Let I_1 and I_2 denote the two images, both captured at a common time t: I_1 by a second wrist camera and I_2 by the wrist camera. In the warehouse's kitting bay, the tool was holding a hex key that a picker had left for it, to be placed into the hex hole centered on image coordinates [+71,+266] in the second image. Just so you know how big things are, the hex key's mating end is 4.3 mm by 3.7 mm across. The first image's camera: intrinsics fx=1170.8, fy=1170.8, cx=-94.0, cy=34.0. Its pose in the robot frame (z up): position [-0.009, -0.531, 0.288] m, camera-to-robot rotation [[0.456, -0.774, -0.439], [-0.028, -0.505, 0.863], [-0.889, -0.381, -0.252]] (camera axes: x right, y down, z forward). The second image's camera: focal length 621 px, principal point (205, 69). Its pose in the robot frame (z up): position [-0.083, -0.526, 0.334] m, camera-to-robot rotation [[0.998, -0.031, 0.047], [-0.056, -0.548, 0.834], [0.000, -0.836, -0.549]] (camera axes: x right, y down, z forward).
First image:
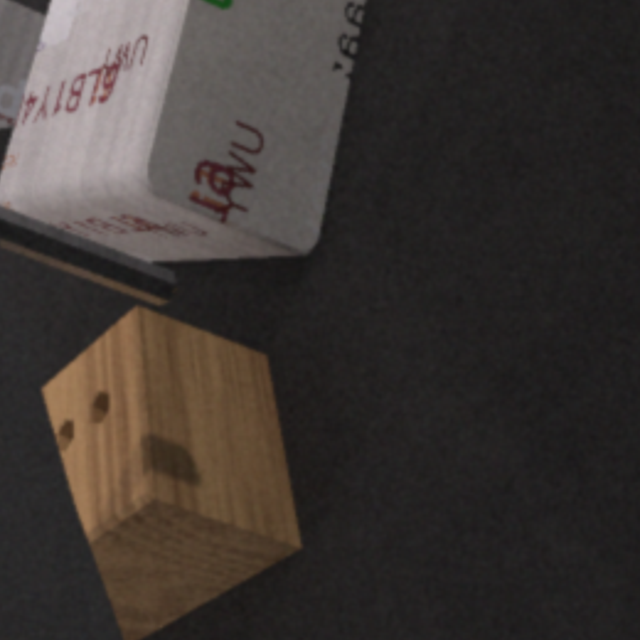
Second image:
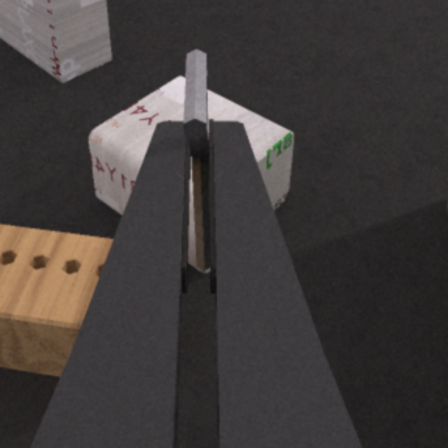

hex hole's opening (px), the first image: (64, 435)
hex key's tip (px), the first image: (168, 289)
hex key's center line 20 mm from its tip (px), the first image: (15, 231)
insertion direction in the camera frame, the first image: [0.89, 0.38, 0.25]
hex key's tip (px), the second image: (204, 264)
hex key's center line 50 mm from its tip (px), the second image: (197, 88)
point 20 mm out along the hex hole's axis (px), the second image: (61, 208)
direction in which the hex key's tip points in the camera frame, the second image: [0.03, 0.84, 0.54]
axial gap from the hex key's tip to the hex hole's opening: 7 mm
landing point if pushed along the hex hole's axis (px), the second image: (204, 283)
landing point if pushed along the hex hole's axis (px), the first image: (216, 308)

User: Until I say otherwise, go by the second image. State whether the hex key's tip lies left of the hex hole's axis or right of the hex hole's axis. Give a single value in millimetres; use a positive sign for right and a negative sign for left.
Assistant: +32

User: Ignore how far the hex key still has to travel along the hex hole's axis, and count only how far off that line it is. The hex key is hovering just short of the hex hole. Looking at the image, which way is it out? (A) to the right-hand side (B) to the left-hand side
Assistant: A

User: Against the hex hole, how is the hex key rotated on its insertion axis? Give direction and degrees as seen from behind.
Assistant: Anticlockwise 9°

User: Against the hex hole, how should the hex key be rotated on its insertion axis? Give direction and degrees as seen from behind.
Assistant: Clockwise 9°

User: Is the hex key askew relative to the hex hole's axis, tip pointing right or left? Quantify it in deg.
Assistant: right, 1 deg

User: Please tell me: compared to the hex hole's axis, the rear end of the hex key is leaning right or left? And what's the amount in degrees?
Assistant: left, 1 deg

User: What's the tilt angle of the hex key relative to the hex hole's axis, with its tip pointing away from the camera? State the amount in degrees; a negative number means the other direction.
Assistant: -1

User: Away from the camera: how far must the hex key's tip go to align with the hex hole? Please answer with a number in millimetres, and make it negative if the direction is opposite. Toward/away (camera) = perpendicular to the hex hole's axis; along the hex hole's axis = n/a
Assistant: +10

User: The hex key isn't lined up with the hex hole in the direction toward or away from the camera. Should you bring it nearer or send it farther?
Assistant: Farther

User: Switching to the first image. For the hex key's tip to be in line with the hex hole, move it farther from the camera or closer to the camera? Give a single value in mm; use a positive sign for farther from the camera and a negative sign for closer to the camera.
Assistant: +26

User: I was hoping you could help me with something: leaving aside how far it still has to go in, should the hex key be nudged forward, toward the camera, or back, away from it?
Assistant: back

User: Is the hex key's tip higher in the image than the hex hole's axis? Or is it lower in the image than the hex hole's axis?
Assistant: higher

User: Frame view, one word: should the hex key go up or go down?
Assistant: down
